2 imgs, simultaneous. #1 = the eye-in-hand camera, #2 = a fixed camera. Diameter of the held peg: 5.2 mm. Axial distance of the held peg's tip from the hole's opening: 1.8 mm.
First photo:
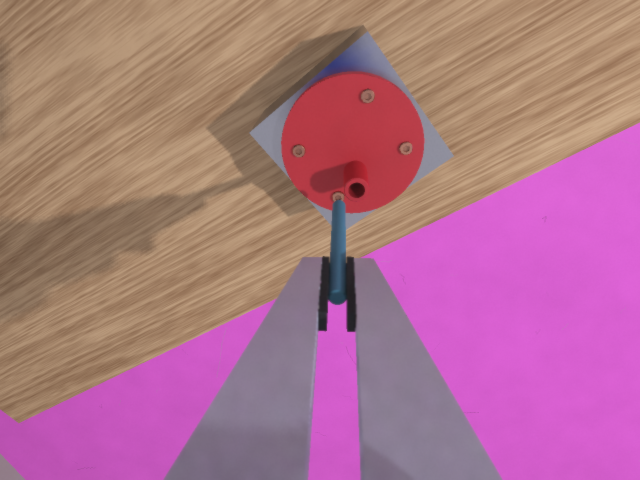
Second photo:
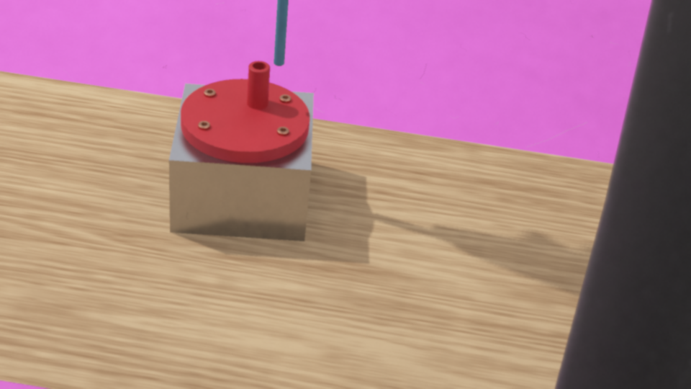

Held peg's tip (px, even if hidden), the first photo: [338, 205]
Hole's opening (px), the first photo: [356, 190]
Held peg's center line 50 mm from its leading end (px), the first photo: [337, 274]
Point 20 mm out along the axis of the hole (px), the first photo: [358, 212]
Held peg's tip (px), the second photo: [278, 63]
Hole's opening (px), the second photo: [259, 65]
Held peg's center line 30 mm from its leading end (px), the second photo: [282, 6]
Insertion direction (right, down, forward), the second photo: [-0.09, 0.78, 0.62]
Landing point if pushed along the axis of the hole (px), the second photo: [278, 67]
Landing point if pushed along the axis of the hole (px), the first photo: [339, 203]

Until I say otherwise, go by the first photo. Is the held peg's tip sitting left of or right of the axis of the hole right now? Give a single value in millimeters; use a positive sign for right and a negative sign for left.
-7.2

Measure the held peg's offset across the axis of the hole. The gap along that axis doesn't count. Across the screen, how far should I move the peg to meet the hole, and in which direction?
7.2 mm to the right

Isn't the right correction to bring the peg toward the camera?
Yes
